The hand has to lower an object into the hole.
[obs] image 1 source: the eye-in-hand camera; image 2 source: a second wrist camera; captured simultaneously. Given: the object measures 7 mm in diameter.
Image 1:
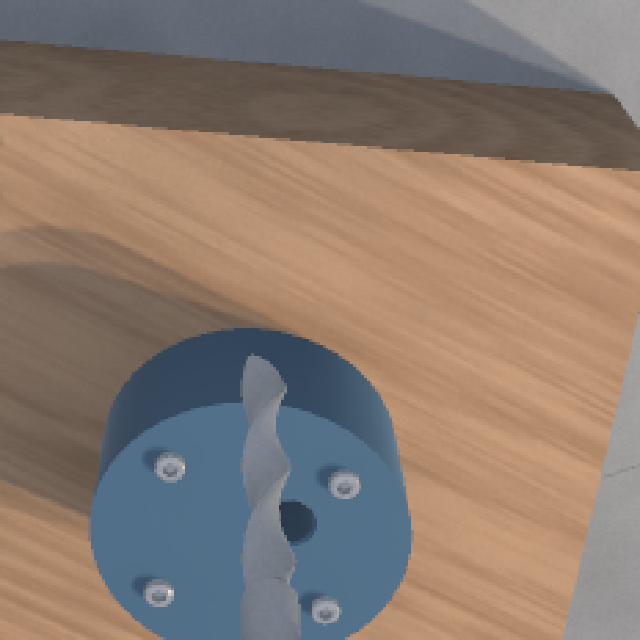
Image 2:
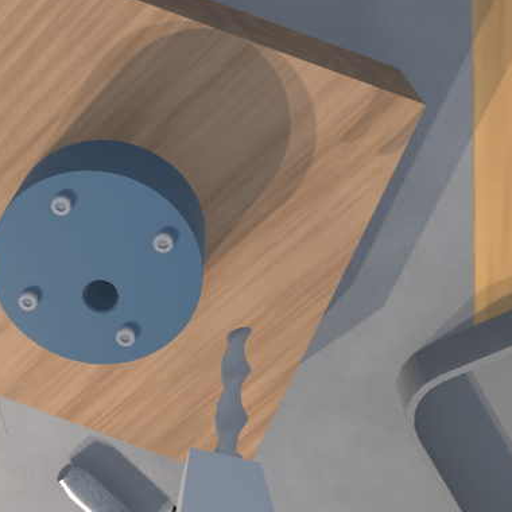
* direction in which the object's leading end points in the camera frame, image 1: [0.06, -0.41, 0.91]
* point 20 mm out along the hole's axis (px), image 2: (88, 340)
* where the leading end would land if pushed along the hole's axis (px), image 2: (238, 318)
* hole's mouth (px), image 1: (287, 523)
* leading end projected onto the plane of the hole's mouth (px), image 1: (263, 344)
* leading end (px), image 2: (239, 333)
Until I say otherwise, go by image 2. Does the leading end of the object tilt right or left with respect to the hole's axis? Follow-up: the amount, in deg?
right, 3°
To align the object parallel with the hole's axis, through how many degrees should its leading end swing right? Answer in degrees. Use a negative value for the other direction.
-3
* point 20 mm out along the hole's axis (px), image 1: (291, 610)
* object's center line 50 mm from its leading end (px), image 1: (270, 625)
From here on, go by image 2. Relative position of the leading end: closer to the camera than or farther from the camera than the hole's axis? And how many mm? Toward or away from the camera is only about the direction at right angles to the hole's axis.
farther, 0.3 mm
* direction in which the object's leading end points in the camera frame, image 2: [0.17, -0.29, 0.94]
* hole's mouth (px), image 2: (101, 296)
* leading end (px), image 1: (263, 369)
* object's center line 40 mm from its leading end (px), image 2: (229, 442)
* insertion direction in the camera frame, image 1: [0.07, -0.35, 0.93]
